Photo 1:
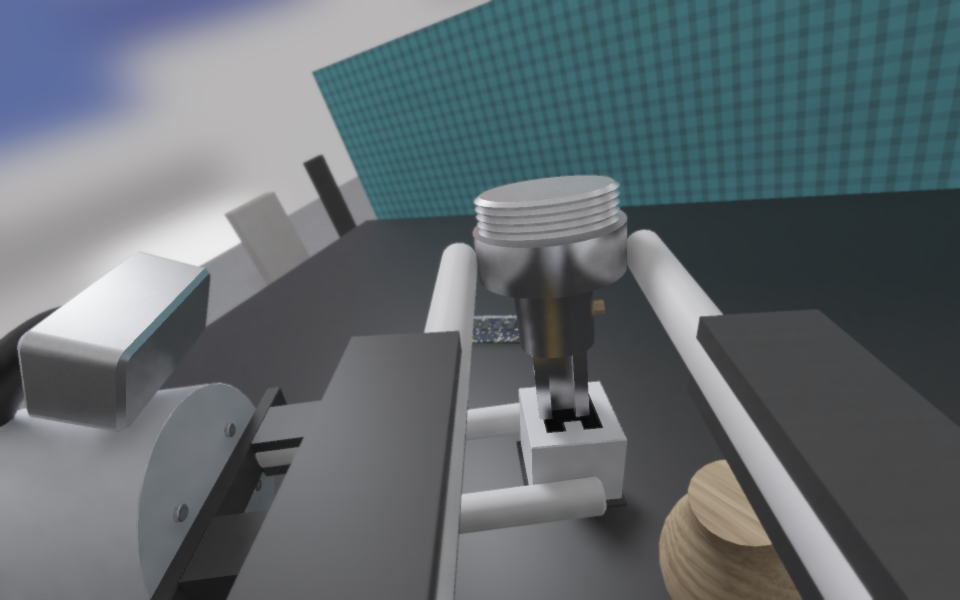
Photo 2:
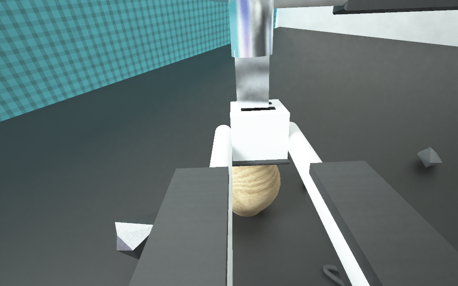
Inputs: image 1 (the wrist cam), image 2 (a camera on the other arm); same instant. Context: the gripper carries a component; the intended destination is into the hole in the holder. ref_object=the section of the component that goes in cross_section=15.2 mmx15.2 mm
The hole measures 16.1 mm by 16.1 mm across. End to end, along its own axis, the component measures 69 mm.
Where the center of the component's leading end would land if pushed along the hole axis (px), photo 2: [252, 107]
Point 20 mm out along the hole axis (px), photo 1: [570, 359]
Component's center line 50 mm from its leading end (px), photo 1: [550, 257]
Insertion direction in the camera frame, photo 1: [0.07, 0.89, 0.46]
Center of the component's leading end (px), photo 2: [252, 103]
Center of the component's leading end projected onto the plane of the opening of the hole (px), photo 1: [561, 407]
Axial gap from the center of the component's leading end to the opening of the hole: 0.002 m
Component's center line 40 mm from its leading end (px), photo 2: [251, 14]
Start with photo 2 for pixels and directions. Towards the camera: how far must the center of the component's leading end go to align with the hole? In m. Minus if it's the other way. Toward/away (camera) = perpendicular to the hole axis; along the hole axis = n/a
-0.002
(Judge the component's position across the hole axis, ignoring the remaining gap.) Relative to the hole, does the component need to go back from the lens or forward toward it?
Back from the lens, 2 mm.
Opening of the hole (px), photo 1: [568, 411]
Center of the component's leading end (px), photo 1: [561, 402]
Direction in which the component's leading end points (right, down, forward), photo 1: [0.14, 0.88, 0.45]
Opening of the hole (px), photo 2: [256, 106]
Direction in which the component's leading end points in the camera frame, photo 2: [0.07, 0.89, 0.46]
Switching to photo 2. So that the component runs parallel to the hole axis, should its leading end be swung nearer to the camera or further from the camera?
Nearer
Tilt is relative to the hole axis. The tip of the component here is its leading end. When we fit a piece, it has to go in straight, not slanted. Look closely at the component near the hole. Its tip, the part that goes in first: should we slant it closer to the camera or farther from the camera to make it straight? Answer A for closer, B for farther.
A
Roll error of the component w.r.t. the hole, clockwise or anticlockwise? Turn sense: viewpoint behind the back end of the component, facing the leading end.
Clockwise
